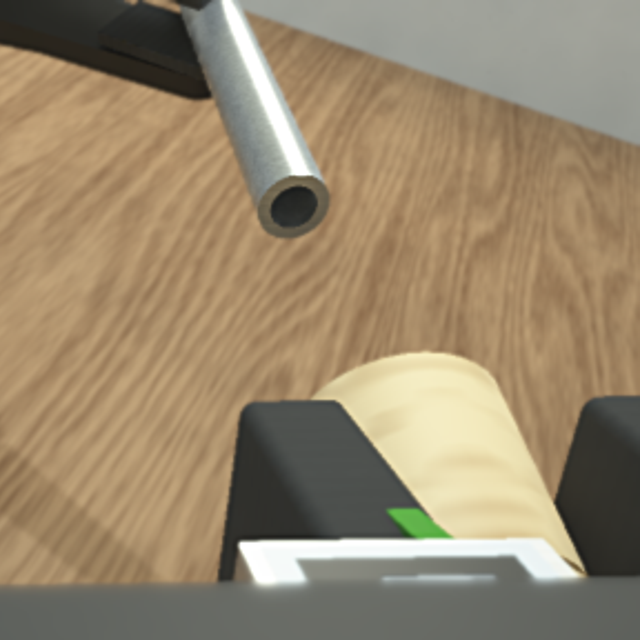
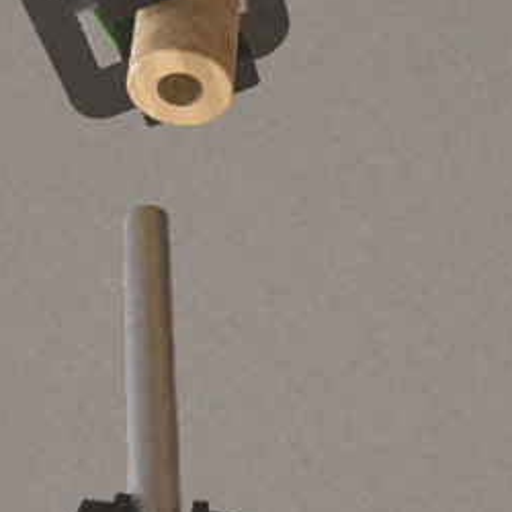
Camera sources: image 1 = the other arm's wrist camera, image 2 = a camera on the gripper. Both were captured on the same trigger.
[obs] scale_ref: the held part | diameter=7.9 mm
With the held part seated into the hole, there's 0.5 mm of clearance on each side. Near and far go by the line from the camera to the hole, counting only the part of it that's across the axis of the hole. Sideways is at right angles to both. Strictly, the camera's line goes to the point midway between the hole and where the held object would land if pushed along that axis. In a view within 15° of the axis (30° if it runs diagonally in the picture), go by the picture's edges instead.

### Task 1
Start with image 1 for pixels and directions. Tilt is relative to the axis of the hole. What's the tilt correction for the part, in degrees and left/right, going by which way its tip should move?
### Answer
2° left

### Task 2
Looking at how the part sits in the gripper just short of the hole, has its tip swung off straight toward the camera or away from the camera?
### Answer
Its tip has swung 7° toward the camera.

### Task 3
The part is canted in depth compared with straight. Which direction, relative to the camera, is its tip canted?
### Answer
Toward the camera

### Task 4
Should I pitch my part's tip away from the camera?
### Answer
Yes.

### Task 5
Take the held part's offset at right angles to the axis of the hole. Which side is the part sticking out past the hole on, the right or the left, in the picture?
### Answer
left

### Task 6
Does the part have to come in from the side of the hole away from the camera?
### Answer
No

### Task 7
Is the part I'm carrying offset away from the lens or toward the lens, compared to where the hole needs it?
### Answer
It's offset toward the lens.

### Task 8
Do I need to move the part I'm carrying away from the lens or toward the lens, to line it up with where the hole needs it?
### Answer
I need to move it away from the lens.
